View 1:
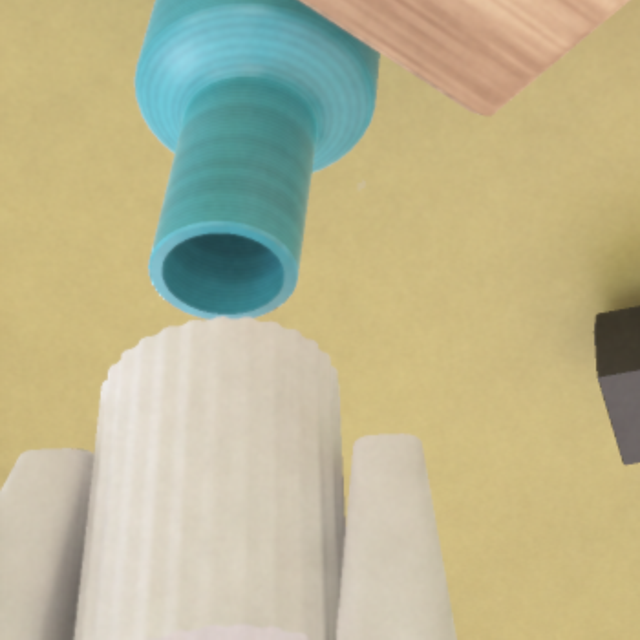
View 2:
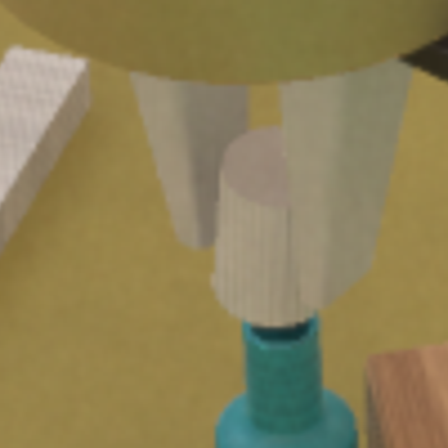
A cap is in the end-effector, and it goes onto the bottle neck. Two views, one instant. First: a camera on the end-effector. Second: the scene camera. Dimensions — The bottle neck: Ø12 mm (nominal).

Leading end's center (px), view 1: (222, 394)
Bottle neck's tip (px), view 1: (223, 274)
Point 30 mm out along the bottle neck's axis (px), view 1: (160, 615)
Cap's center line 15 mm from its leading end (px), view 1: (216, 566)
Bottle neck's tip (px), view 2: (281, 322)
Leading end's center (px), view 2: (272, 285)
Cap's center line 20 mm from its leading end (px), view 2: (279, 190)
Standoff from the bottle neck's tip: 10.0 mm
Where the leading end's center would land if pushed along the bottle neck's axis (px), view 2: (274, 334)
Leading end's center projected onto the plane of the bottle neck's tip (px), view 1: (238, 296)

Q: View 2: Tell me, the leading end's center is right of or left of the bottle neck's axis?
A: Left

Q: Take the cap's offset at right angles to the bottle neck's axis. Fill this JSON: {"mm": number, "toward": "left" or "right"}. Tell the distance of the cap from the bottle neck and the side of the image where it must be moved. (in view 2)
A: {"mm": 1.1, "toward": "right"}

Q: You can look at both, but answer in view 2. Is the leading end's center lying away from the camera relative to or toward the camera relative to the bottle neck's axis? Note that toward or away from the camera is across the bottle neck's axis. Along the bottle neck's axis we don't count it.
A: Toward

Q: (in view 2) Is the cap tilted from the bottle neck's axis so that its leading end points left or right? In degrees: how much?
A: Left, 5 degrees

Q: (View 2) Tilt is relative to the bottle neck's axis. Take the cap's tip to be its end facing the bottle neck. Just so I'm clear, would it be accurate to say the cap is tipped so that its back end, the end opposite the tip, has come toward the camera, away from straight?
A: Yes

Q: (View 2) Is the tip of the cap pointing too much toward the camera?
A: No
